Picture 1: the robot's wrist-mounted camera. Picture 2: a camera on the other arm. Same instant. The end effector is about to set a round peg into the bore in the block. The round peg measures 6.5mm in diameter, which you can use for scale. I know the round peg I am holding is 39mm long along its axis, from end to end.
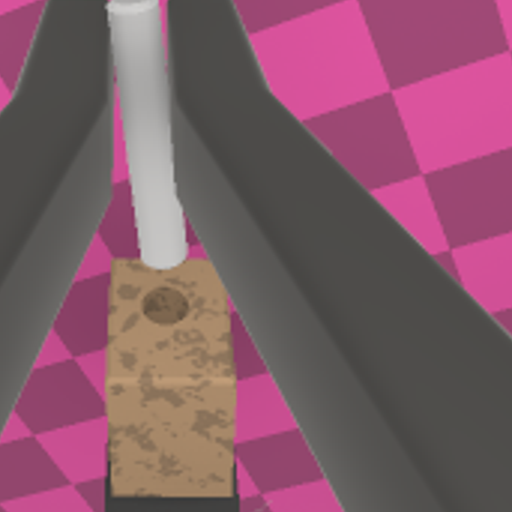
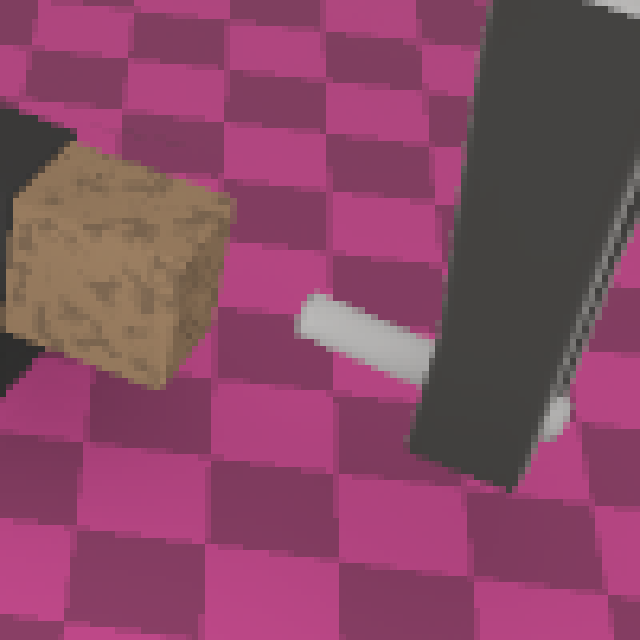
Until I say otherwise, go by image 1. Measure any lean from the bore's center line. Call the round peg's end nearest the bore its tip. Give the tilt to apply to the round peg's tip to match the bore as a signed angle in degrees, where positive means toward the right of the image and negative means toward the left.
-5°

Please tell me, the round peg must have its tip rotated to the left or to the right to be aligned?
To the left.

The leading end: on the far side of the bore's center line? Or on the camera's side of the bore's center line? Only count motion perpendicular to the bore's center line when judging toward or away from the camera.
camera's side

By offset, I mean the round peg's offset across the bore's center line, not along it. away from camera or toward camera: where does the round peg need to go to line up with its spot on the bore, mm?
away from camera, 5.1 mm

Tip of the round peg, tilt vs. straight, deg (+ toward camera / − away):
8°

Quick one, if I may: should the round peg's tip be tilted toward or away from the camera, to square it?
Away

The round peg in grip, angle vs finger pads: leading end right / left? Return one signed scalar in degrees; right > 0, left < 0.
5
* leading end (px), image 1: (164, 258)
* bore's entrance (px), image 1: (165, 305)
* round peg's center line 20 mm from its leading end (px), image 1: (148, 133)
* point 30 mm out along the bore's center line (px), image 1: (163, 151)
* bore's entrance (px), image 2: (199, 303)
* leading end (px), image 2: (301, 311)
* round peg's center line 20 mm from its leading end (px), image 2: (433, 367)
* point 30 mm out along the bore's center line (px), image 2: (391, 375)
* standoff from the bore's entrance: 15.2 mm
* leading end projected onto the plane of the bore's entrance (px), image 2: (204, 275)
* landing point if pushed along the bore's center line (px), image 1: (165, 333)
